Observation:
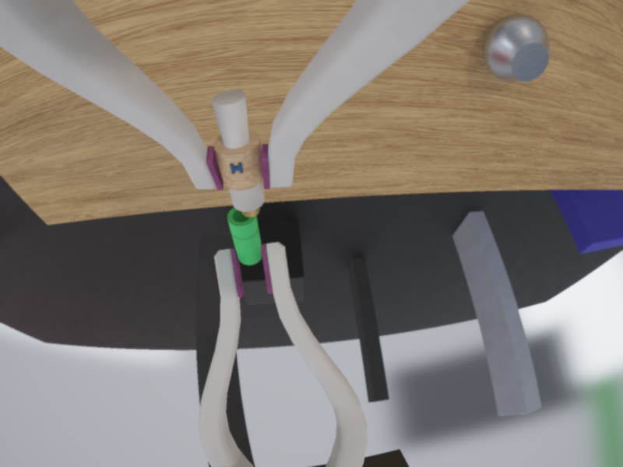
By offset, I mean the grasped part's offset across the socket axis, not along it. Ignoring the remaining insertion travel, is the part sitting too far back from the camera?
No.

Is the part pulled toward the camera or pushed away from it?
pulled

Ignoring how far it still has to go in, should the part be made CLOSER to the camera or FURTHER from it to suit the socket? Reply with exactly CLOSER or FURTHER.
FURTHER

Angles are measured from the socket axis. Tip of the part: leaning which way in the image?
Right

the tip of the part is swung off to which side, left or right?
right

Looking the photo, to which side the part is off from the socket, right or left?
Right

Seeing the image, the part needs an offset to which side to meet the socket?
The left
